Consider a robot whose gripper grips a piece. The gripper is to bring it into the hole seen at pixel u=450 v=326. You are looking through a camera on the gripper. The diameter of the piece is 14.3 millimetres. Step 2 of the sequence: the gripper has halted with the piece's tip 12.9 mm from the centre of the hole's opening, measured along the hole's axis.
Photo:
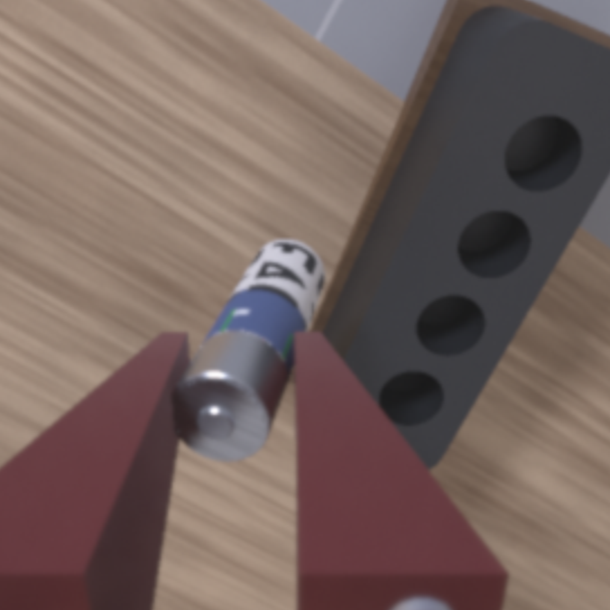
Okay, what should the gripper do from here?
Swing the piece's back end 10° to the right and 3° away from the viewer, pivoting on its leading end. Move the piece 30 mm to the right and 26 mm away from the viewer. Then slide it straight in.
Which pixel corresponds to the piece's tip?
(288, 273)
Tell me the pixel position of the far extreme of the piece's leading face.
(297, 306)
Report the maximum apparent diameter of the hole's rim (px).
70 px
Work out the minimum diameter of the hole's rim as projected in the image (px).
59 px
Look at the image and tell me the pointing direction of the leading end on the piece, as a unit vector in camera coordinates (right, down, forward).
[0.19, -0.46, 0.87]
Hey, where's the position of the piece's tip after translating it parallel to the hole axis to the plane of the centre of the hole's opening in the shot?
(288, 248)
